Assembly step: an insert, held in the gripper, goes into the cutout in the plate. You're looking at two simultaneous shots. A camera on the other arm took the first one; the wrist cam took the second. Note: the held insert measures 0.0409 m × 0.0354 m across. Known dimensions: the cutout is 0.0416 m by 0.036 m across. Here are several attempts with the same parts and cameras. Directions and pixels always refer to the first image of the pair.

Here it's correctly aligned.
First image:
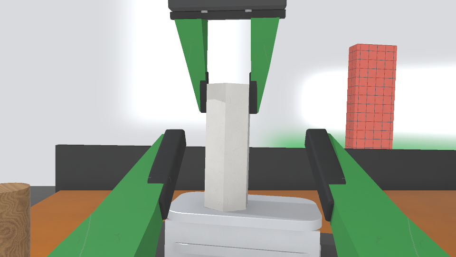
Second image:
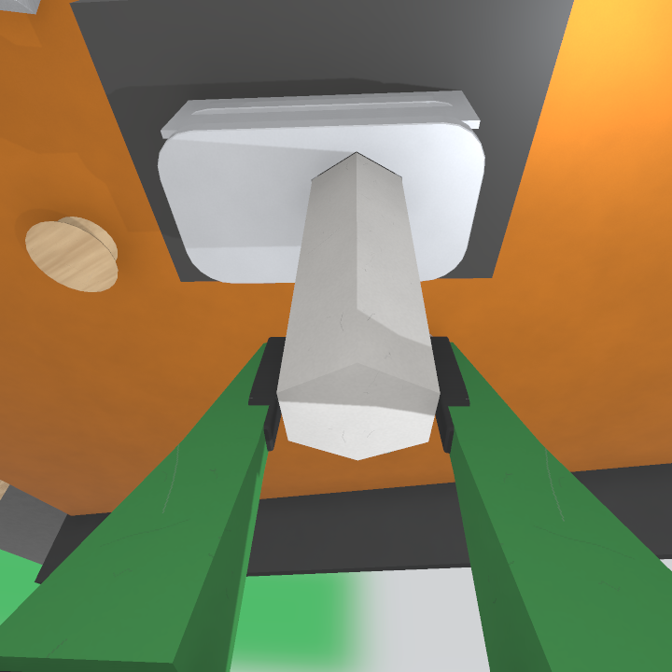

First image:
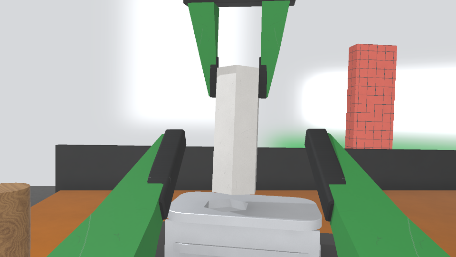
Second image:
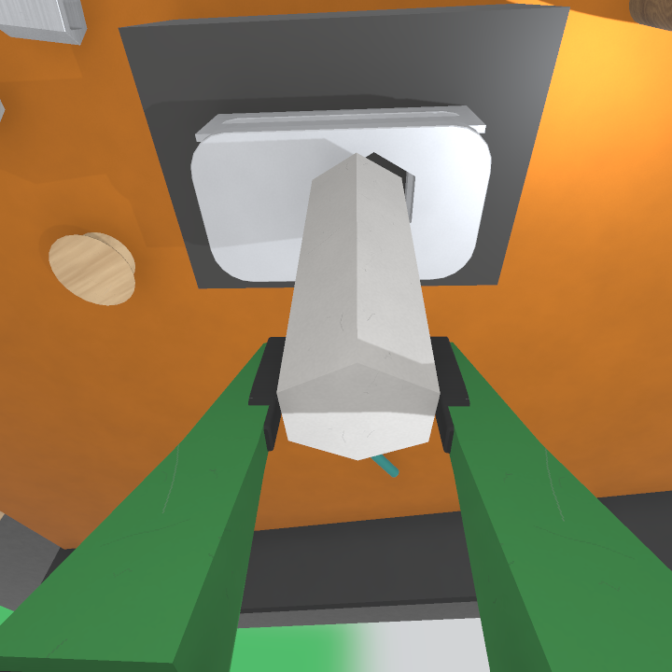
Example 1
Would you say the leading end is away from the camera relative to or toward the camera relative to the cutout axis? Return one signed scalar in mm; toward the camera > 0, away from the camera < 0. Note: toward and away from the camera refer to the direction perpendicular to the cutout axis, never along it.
5.8
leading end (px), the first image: (234,191)
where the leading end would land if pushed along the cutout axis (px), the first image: (234,207)

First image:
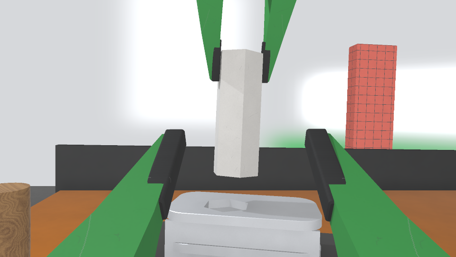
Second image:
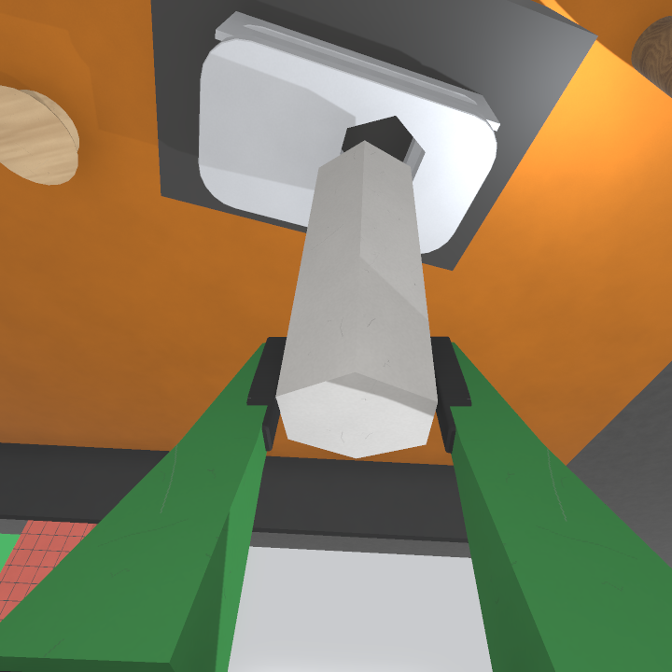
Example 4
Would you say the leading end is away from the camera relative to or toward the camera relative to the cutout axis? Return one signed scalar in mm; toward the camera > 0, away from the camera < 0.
-0.5
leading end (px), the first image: (235,173)
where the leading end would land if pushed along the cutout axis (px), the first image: (234,205)

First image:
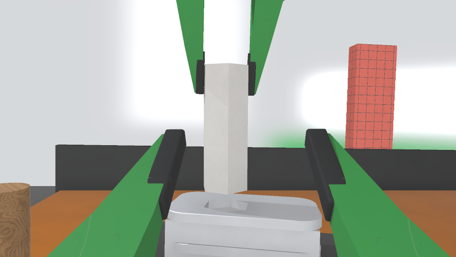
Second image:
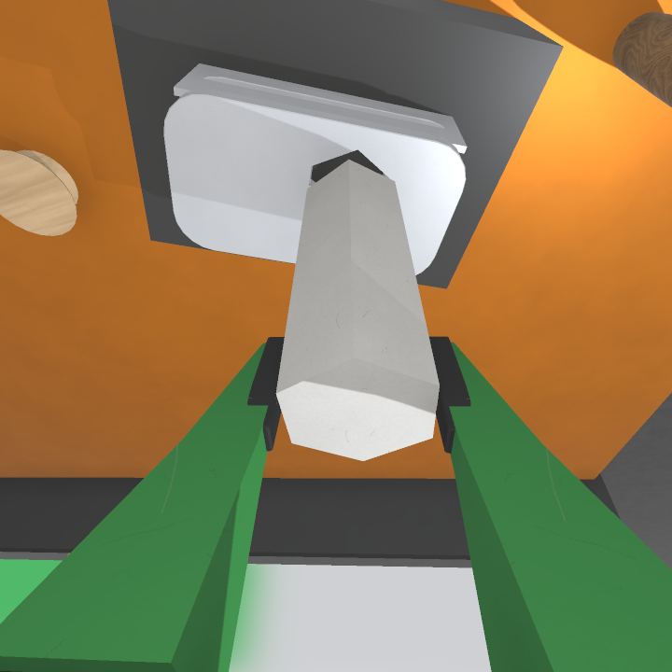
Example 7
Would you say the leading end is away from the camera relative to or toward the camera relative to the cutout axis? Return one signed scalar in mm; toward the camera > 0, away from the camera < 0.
2.3
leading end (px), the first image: (224,187)
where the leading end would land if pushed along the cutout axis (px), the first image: (224,205)

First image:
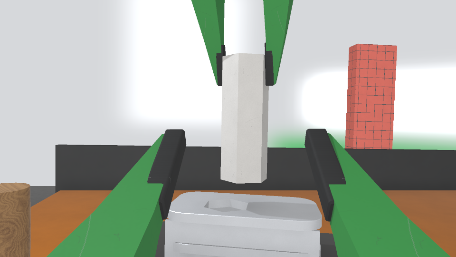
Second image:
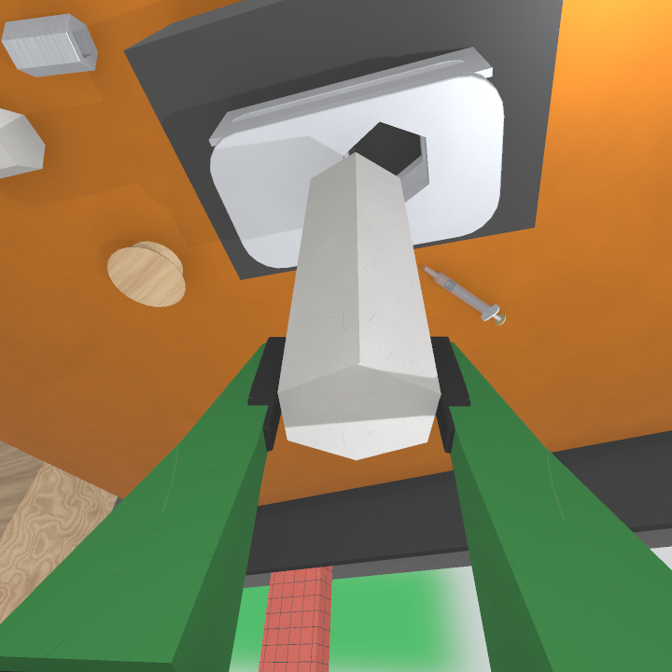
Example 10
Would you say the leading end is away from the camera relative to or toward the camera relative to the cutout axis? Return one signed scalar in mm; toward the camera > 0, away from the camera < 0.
1.8
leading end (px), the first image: (243,178)
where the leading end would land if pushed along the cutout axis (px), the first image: (243,206)

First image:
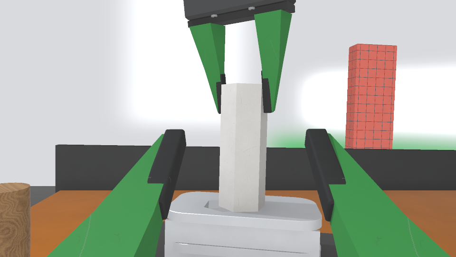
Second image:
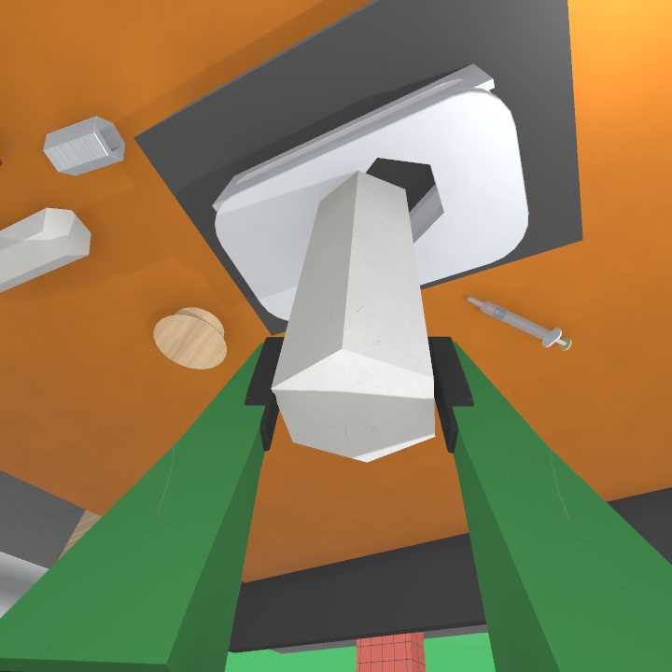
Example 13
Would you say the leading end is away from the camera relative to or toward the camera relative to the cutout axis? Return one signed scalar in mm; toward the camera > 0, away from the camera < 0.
0.9
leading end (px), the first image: (241,205)
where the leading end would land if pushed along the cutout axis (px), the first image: (241,205)
